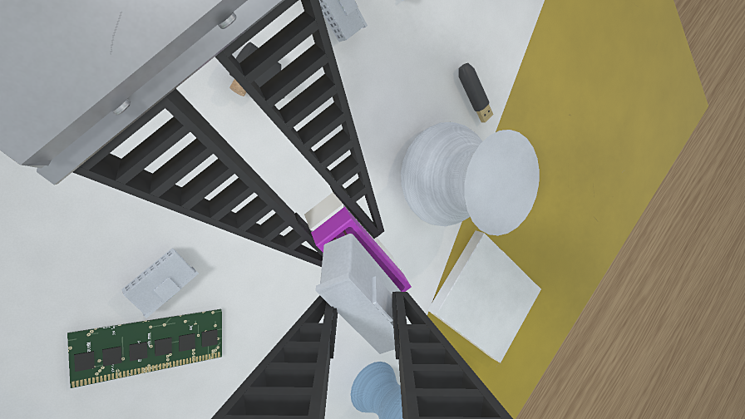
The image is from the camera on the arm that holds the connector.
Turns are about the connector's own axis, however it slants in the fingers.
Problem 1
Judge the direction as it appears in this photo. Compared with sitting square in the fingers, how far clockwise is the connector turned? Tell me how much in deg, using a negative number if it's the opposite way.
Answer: -31
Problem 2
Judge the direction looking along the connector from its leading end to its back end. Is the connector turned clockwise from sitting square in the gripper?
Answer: yes
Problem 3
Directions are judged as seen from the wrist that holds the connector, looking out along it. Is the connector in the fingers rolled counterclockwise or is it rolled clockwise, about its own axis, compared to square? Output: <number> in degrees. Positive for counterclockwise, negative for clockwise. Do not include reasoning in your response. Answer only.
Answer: 31
